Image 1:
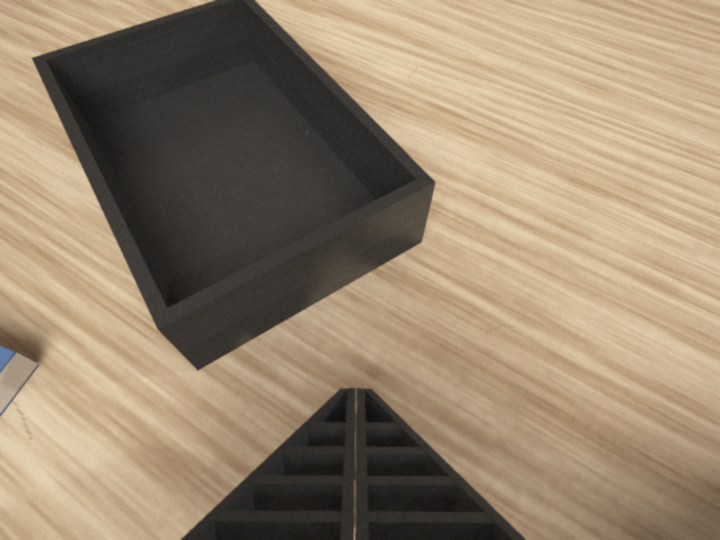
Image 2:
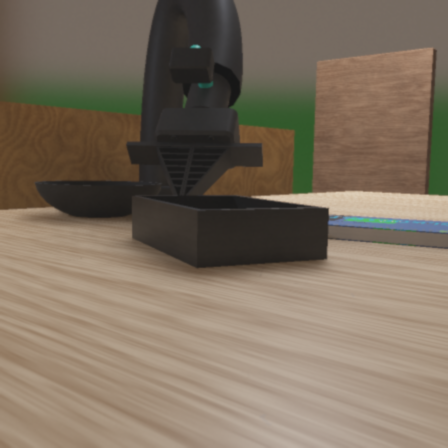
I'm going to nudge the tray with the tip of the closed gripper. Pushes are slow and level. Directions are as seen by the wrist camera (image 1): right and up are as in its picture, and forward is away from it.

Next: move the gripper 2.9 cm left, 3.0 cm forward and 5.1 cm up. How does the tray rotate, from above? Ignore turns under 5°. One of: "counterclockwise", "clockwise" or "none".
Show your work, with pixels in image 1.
The push goes from [355, 413] to [262, 216].
In image 1, it goes mostly up.
The center of mass is at [228, 159]. Projected to the push's height, it's at [221, 137].
The push's line passes through the center of mass.
Pushing up, through the center of mass, slides it with almost no turn.
Answer: none
